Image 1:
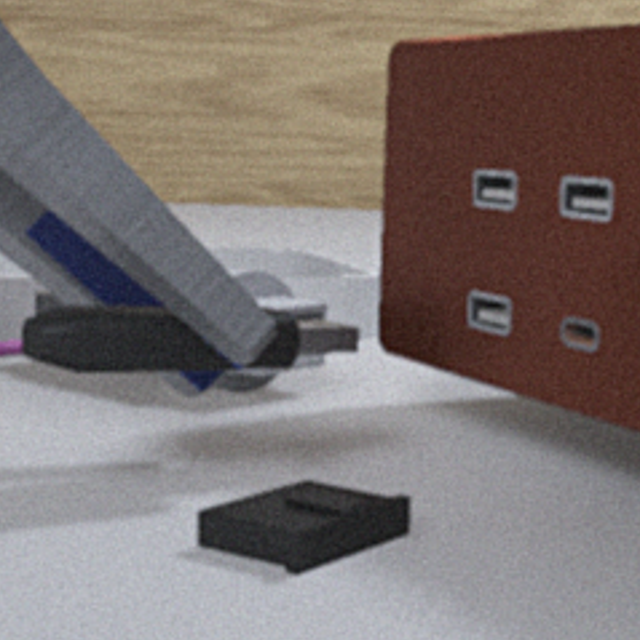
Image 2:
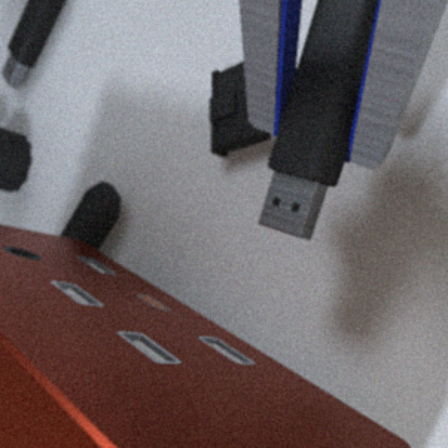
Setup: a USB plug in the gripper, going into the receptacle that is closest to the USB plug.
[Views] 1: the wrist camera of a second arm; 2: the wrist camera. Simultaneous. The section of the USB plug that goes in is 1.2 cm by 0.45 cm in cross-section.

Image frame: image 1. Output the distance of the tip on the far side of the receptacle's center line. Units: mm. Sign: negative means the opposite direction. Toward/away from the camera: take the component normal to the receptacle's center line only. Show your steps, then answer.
Image 1: tip at [342, 336], receptacle at [489, 312]
Image 2: tip at [283, 232], receptacle at [226, 350]
Let g be the gap along the axis, d the offset away from image 1's camera, and s the offset downward in image 1
s ≈ 3.2 mm
In image 1 it looks 25.1 mm out along the axis: 0.85 g + 0.53 d = 25.1
In image 2 it looks 2.6 mm across the axis (right is positive): 0.86 d + 0.51 s = 2.6
Solving: g = 28.8 mm, d = 1.1 mm
=> 1.1
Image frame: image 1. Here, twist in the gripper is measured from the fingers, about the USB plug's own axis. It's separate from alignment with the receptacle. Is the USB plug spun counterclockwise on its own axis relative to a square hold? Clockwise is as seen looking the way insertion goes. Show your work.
Across its tip, its midline runs from [341, 349] to [343, 323]
Square in the fingers, that would run from [344, 349] to [341, 323]
So it's rolled about 20° clockwise
=> No
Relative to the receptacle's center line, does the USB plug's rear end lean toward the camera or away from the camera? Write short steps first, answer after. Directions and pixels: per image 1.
If it were straight, the USB plug would be seen about 64° from end-on
It's seen about 61° from end-on
Its rear end leans 64 - 61 = 3° toward the camera, so its tip points away from the camera
=> Toward
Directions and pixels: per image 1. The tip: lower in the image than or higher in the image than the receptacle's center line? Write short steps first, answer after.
Tip at [342, 336], receptacle at [489, 312]
Gap along the axis ≈ 28.9 mm
Pushed straight in, it lands at [486, 330]
Its miss has a component of 17.4 px down in the image
Scale that way ≈ 5.53 px/mm
Offset = 17.4 / 5.53 = 3.1 mm
=> Lower
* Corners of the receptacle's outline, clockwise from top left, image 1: [471, 295], [508, 303], [507, 331], [470, 322]
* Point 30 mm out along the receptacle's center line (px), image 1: [339, 318]
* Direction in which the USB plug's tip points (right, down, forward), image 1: [0.81, 0.04, 0.58]
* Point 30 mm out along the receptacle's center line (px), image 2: [274, 223]
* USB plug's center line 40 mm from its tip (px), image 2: [344, 41]
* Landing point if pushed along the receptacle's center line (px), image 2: [237, 351]
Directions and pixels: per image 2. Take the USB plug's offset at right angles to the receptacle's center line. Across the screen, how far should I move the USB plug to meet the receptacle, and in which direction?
2.6 mm to the left
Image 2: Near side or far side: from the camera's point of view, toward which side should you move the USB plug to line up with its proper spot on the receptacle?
Near side
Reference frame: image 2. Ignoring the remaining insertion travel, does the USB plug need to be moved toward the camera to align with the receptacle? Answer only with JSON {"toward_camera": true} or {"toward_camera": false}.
{"toward_camera": true}
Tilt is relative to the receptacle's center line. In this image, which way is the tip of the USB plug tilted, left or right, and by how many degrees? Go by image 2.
Right, 3 degrees
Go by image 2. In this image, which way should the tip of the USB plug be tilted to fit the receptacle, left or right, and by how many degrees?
Left, 3 degrees
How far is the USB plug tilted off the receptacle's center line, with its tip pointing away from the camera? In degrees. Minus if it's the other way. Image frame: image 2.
0
